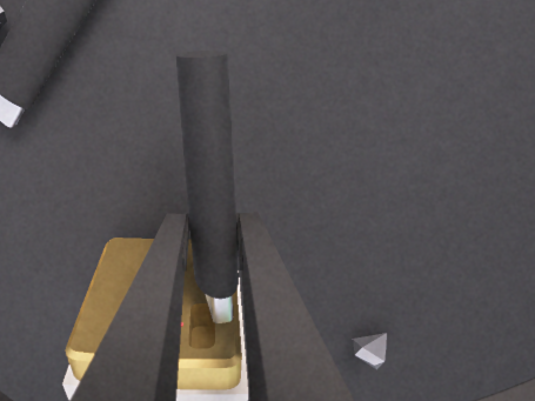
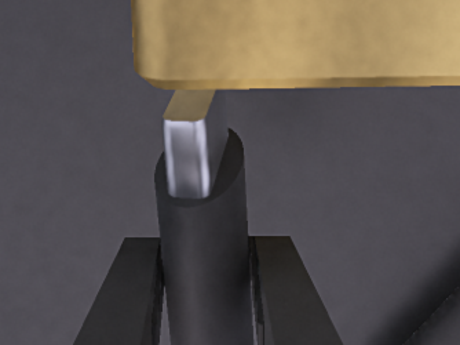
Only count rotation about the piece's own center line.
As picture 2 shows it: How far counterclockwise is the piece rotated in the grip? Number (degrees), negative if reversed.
-11
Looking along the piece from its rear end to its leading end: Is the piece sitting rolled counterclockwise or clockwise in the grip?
Counterclockwise
